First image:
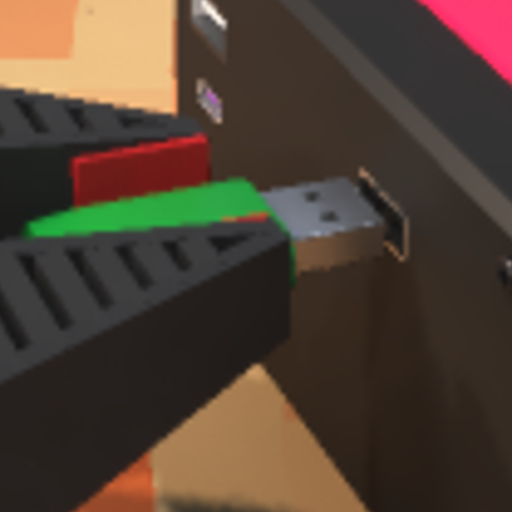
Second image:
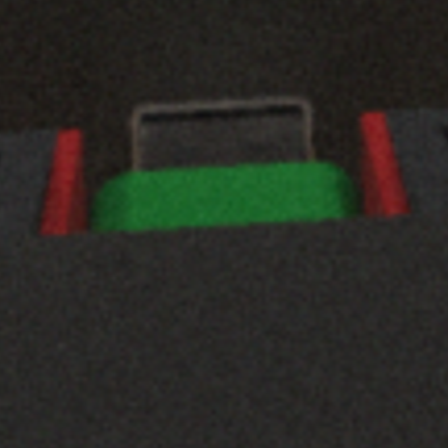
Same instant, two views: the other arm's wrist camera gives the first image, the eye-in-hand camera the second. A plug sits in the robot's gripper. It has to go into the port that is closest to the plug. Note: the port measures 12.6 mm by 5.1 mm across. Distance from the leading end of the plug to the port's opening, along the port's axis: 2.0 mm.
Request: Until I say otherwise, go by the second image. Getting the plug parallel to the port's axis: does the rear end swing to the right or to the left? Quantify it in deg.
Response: 0 degrees
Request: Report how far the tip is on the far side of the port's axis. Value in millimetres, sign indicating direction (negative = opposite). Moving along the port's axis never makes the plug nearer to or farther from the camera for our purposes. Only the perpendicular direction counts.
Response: -0.3
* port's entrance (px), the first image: (382, 214)
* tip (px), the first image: (366, 215)
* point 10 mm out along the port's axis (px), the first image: (301, 230)
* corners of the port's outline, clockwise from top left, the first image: (361, 171), (404, 219), (403, 258), (360, 209)
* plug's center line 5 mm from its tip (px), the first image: (326, 223)
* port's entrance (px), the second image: (222, 141)
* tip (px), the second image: (222, 148)
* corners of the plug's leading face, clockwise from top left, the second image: (141, 123), (301, 113), (304, 173), (143, 182)
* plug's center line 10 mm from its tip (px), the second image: (225, 207)
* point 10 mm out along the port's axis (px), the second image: (225, 198)
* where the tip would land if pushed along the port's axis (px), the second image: (222, 137)
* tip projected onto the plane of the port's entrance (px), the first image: (382, 212)
